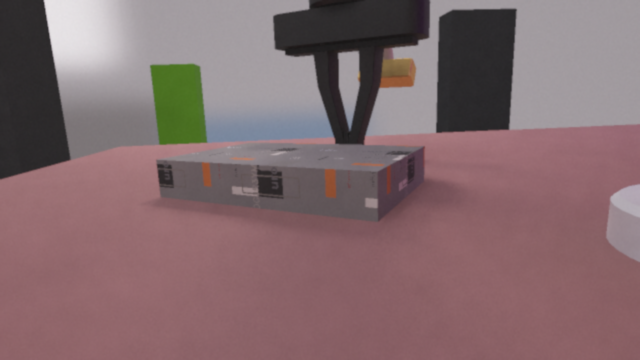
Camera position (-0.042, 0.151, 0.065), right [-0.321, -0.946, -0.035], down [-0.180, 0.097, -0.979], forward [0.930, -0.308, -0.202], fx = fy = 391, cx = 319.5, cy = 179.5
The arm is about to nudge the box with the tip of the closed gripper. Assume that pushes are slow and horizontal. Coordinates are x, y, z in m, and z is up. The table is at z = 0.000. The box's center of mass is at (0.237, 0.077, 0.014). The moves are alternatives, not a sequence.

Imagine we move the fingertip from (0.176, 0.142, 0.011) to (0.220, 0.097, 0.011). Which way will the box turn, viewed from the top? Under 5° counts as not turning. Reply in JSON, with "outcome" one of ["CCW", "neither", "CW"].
{"outcome": "neither"}

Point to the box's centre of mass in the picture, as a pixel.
(296, 170)

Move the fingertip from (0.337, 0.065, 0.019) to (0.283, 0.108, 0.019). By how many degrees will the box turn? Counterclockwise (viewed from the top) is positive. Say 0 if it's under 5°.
24

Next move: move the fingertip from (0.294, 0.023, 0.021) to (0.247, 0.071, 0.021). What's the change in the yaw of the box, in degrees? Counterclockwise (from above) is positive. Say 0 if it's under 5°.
0

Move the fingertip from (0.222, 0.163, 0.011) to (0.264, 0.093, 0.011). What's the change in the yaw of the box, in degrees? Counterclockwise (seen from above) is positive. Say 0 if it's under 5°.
-25

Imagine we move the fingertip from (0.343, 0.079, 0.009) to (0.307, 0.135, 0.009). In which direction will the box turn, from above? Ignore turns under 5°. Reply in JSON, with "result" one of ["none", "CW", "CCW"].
{"result": "CCW"}

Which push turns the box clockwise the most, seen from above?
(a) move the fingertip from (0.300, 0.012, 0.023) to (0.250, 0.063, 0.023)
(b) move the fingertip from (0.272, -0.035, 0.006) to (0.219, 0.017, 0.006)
(b)

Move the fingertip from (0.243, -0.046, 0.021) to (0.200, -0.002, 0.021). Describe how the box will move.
It slides, and turns clockwise by about 15° (seen from above).

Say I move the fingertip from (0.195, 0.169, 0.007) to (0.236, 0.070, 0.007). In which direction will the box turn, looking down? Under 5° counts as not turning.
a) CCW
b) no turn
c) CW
b

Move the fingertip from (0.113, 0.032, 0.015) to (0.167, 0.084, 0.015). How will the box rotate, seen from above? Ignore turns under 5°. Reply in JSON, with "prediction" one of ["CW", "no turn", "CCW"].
{"prediction": "CW"}
